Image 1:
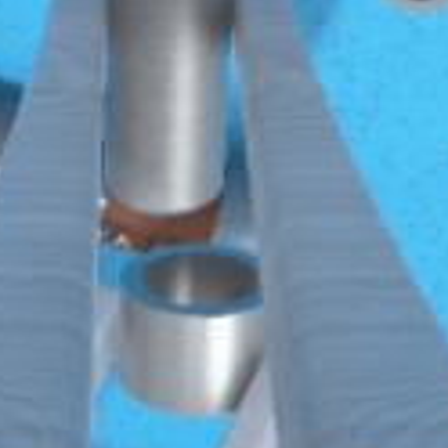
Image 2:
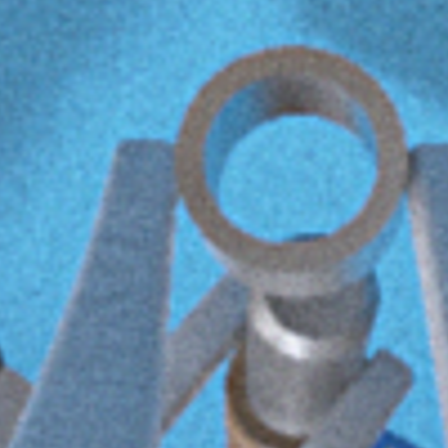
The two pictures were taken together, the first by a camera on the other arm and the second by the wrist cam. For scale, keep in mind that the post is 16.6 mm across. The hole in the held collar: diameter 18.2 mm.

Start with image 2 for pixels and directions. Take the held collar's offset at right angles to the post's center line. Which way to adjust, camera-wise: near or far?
Near.
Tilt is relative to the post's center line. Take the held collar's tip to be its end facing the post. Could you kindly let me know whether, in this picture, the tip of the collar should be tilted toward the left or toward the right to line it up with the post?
The tip should be tilted toward the left.
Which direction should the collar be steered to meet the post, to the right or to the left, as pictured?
It should be steered to the right.
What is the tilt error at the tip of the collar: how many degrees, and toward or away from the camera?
8° away from the camera
